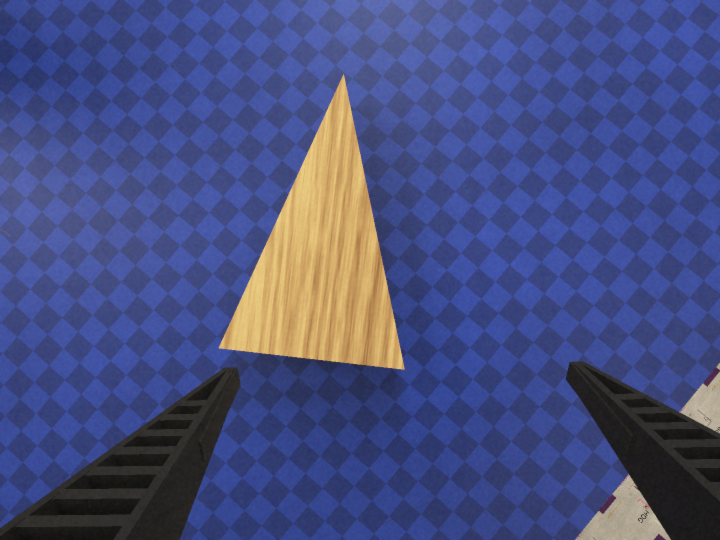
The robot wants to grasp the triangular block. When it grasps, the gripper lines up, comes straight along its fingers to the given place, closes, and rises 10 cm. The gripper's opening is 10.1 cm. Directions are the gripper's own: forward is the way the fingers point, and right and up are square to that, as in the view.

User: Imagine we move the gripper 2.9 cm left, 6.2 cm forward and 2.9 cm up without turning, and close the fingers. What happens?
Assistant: It's held firmly, and lifts cleanly.

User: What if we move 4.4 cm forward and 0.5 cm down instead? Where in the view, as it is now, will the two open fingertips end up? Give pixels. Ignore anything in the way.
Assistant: [272, 318] and [512, 313]

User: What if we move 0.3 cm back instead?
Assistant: [236, 382] and [572, 377]

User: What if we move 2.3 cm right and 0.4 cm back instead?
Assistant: [310, 383] and [651, 378]

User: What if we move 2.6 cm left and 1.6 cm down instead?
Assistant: [169, 417] and [477, 413]

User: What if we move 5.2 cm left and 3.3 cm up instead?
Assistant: [36, 283] and [399, 275]

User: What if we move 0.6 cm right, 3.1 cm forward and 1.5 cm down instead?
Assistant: [284, 356] and [536, 352]

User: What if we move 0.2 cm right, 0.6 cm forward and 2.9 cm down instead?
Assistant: [262, 429] and [548, 425]
